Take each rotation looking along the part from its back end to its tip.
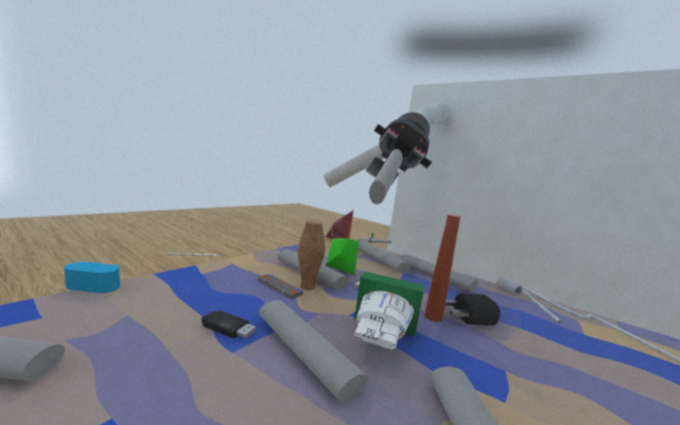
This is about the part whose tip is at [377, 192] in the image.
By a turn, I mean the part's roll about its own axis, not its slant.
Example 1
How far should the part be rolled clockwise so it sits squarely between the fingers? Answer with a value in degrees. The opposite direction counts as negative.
-30

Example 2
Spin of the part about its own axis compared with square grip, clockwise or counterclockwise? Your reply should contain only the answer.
clockwise
